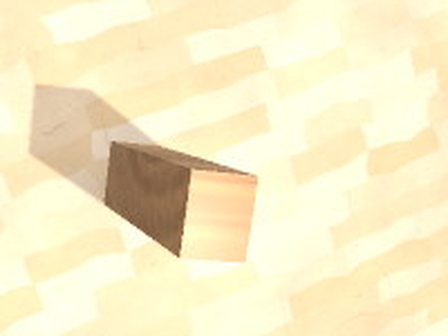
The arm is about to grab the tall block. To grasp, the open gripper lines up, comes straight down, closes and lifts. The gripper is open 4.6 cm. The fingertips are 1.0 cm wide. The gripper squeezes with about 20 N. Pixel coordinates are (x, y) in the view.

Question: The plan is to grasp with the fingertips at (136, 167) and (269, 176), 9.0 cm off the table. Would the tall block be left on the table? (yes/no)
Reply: no
